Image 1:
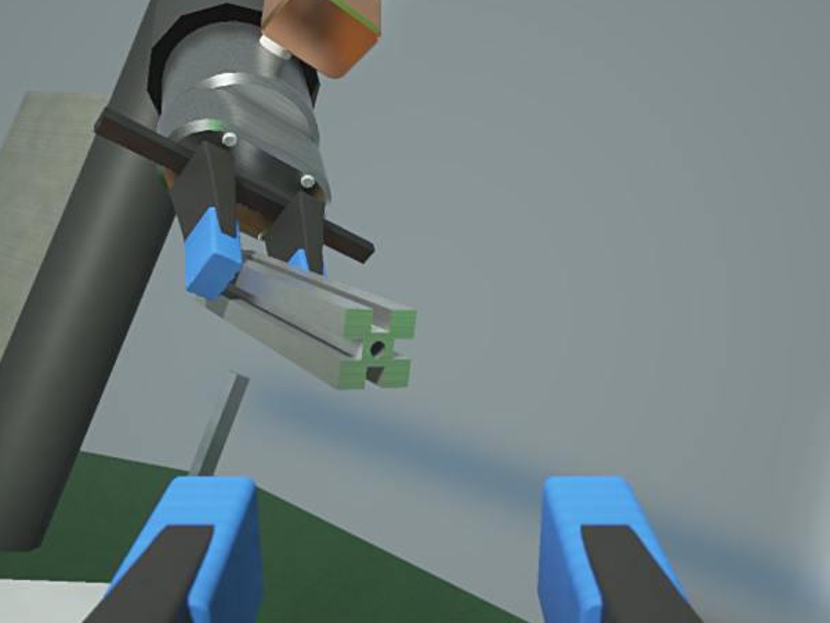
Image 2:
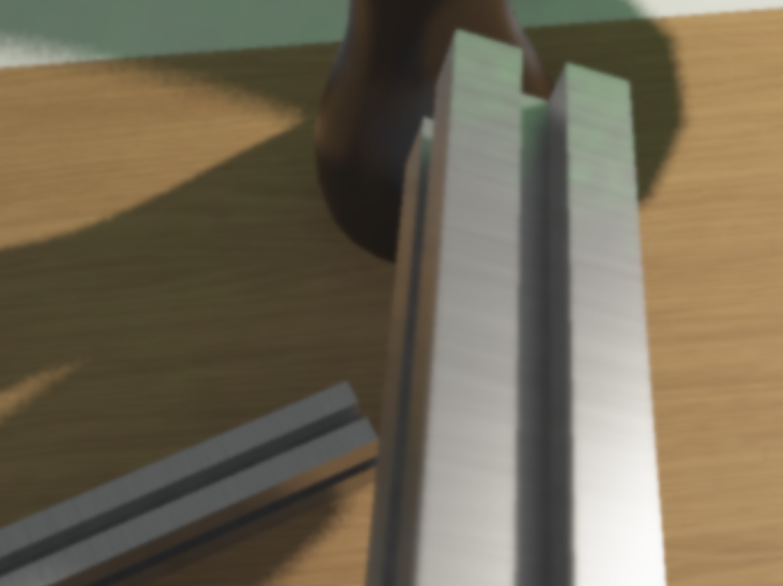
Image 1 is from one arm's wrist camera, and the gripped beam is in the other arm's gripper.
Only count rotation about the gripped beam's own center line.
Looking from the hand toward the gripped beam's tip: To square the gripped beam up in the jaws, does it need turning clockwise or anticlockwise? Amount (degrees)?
20° anticlockwise
